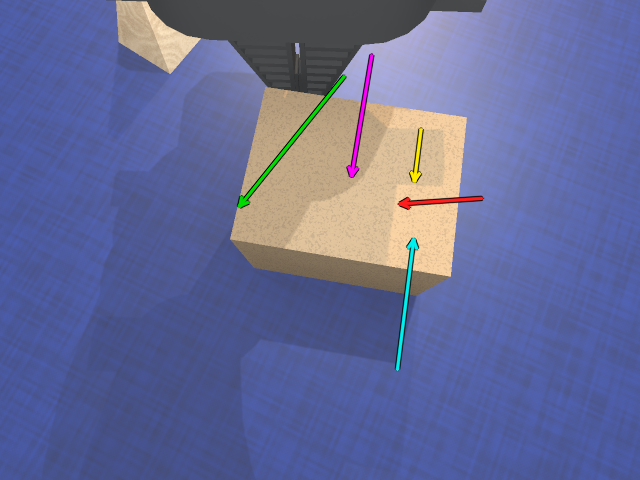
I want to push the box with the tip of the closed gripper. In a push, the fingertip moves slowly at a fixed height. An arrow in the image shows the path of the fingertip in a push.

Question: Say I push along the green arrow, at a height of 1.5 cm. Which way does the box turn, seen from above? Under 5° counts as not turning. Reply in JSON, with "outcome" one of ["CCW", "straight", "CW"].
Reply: {"outcome": "CCW"}
